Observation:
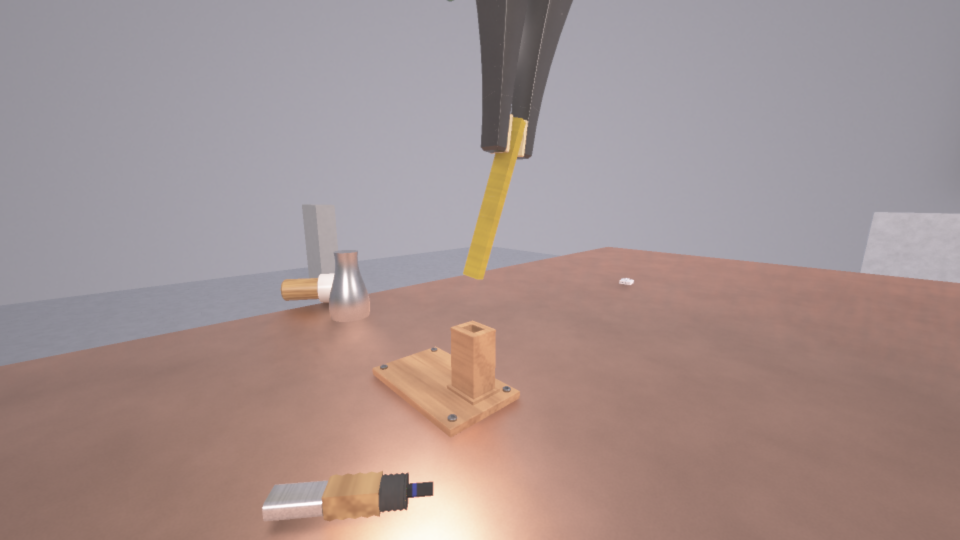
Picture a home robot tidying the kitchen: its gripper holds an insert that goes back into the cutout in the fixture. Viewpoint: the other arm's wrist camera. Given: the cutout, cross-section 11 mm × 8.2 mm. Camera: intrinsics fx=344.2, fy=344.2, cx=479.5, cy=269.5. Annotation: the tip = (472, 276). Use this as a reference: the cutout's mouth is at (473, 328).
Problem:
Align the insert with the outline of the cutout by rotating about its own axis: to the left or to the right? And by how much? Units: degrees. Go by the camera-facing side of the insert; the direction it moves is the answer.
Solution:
left, 18.8 degrees
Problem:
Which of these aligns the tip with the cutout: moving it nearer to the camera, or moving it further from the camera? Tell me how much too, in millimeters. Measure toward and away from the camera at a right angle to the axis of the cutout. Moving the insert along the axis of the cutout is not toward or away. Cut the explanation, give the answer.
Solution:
nearer, 8.3 mm
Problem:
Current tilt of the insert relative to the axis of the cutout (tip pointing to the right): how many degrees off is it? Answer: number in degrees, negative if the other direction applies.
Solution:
-15.1
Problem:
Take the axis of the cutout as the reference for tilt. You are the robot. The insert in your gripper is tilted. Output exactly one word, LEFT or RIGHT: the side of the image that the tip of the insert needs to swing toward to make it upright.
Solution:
RIGHT
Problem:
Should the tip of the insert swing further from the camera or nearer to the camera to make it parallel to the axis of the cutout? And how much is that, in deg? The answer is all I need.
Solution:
further, 3.1 degrees
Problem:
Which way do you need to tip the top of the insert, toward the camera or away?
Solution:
toward
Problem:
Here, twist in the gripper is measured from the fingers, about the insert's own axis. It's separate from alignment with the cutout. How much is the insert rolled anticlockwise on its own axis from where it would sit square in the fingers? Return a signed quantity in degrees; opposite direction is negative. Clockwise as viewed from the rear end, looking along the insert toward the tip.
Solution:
18.4
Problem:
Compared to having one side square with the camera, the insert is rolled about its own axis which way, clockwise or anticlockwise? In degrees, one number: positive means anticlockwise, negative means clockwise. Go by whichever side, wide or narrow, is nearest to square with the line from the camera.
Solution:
-26.9
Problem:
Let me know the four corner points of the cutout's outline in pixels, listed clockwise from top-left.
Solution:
(461, 327), (472, 323), (485, 328), (474, 332)
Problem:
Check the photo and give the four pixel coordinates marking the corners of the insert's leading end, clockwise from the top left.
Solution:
(462, 274), (468, 274), (483, 279), (477, 279)
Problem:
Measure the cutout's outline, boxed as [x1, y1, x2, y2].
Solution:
[461, 323, 485, 332]
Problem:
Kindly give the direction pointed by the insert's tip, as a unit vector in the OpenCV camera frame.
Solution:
[-0.26, 0.95, 0.14]
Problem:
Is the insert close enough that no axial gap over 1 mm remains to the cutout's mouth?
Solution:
no
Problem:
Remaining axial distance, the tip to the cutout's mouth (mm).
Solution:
27.8 mm
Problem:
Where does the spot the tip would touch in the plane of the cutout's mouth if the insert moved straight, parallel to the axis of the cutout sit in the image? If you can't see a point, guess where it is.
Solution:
(472, 322)
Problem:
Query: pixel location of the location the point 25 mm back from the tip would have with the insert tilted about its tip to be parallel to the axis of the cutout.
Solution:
(472, 232)
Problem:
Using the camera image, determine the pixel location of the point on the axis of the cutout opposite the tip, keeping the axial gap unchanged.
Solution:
(473, 280)
